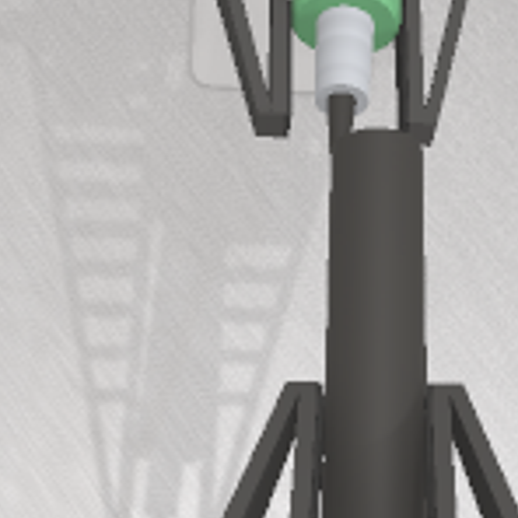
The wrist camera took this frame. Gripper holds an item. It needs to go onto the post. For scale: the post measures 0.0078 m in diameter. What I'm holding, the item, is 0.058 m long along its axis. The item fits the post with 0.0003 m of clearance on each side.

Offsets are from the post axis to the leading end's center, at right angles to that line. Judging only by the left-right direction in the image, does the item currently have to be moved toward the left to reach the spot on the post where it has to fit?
Yes

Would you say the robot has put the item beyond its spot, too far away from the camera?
No

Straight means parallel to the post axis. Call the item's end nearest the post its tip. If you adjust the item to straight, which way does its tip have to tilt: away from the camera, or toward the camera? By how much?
Away from the camera, 7 degrees
